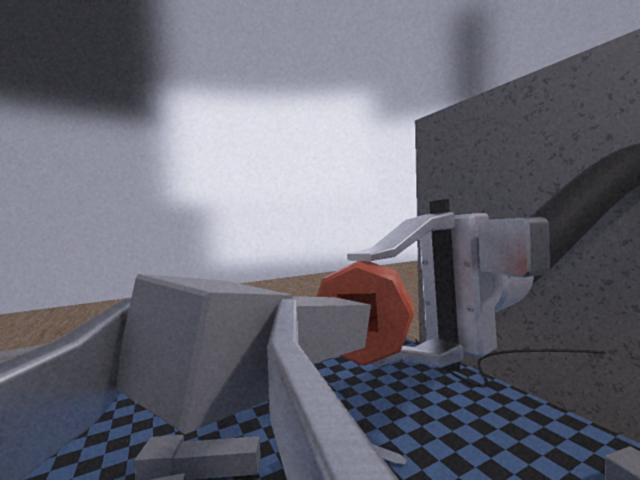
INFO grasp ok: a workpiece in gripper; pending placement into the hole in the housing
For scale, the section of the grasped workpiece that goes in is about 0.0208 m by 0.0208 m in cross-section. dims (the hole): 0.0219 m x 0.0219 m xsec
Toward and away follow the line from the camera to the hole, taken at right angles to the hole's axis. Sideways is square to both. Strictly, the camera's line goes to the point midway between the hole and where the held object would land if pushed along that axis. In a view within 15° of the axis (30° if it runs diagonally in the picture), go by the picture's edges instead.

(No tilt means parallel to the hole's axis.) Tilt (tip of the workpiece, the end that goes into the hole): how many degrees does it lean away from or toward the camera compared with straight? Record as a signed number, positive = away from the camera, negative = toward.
3°
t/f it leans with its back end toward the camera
true
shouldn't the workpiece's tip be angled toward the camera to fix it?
yes
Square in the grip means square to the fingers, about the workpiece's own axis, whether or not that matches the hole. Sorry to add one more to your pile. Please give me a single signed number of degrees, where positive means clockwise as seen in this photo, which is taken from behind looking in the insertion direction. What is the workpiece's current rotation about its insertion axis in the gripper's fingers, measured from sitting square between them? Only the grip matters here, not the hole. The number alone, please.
10
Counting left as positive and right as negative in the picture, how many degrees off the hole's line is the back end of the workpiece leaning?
20°
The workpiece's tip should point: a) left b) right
a
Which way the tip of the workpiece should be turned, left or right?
It should be turned to the left.
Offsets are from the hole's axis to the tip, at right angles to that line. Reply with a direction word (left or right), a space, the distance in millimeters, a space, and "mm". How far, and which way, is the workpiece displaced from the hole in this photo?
left 2 mm
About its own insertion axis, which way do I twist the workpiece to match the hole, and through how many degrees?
Counterclockwise, through 10 degrees.
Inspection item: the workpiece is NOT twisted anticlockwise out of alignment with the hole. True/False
True
